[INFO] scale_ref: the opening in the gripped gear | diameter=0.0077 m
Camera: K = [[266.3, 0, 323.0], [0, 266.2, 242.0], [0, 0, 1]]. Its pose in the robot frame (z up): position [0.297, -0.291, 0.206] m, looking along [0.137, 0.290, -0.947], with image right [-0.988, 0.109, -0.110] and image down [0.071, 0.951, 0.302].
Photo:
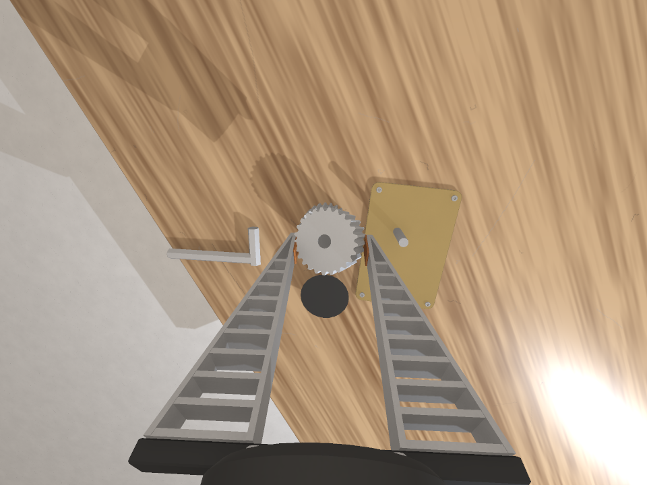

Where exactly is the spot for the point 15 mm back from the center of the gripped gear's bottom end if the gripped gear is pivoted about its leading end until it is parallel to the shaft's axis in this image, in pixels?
(335, 247)
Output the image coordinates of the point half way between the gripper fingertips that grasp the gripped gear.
(331, 240)
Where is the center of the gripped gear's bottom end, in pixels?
(337, 239)
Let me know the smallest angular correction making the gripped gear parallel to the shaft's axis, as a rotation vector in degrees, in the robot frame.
[-15, -13, 0]
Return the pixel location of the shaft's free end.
(403, 242)
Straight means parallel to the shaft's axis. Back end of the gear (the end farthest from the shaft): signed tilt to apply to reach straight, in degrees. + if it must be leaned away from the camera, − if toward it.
17.0°
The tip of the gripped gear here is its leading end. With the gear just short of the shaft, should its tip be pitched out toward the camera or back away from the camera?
Out toward the camera
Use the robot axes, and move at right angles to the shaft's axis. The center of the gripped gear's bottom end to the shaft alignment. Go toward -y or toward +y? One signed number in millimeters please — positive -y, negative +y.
-9.9
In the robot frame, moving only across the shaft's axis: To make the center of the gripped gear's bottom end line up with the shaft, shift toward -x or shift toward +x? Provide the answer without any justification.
-x
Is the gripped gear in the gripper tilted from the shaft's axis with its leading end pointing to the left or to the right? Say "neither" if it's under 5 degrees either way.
right
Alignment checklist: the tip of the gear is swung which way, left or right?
right
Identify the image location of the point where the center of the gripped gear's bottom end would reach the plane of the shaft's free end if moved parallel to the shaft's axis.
(338, 233)
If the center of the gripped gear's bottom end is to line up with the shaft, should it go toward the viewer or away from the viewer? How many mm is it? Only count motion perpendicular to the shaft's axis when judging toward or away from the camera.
15.5 mm away
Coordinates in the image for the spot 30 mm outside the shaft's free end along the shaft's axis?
(412, 258)
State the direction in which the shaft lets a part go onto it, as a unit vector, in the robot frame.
[0.00, 0.00, -1.00]
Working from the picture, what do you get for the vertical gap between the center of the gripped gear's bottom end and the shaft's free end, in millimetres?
14.9
